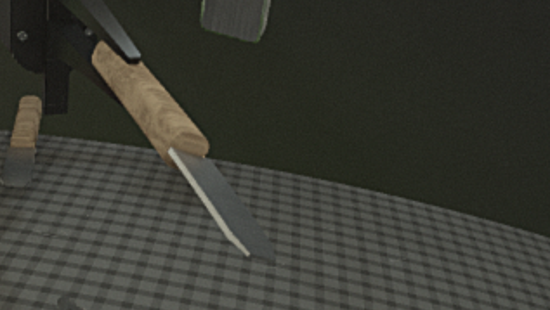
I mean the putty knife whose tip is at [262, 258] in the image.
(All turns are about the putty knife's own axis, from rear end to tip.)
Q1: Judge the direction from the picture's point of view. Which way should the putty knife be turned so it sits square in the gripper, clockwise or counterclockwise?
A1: Counterclockwise
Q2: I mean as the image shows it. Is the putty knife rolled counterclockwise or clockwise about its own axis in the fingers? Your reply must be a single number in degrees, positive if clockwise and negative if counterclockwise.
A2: 20.4
